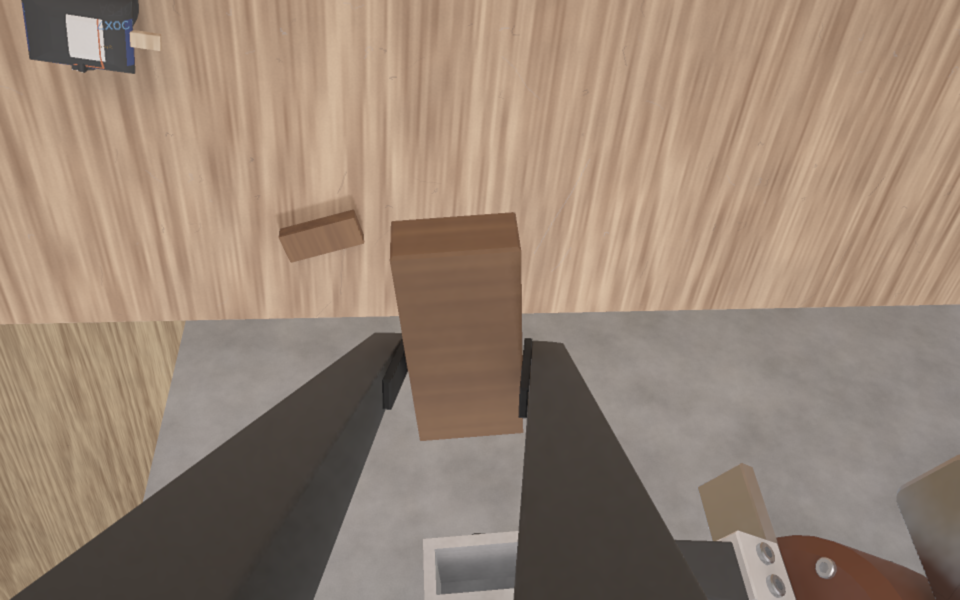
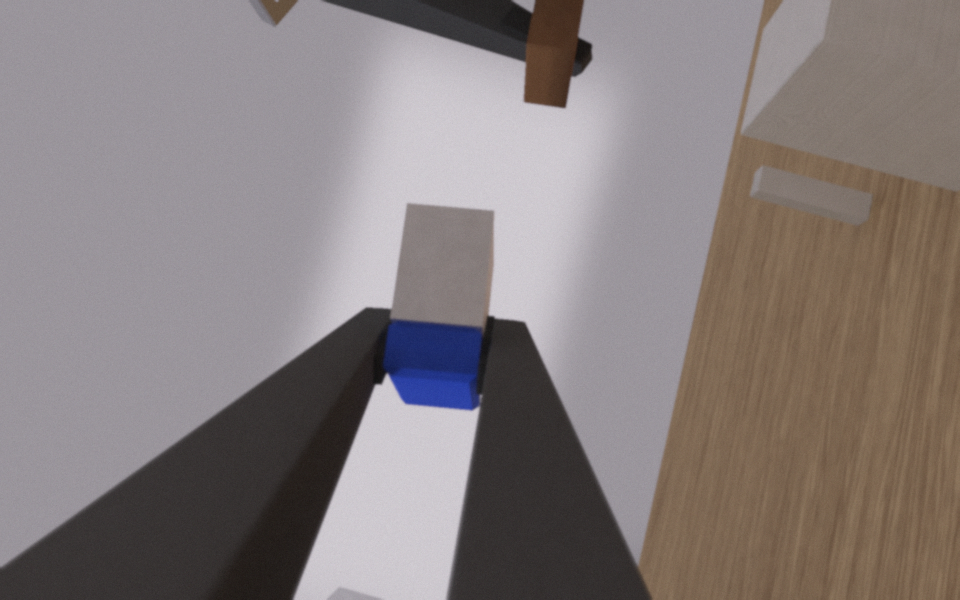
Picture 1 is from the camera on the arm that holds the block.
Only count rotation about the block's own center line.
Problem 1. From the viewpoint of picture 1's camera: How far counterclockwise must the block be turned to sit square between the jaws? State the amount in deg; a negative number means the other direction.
-9
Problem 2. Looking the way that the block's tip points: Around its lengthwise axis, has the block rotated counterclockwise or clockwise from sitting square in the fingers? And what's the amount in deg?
9° counterclockwise
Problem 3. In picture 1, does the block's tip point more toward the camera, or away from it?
away
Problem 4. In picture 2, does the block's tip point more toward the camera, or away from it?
toward
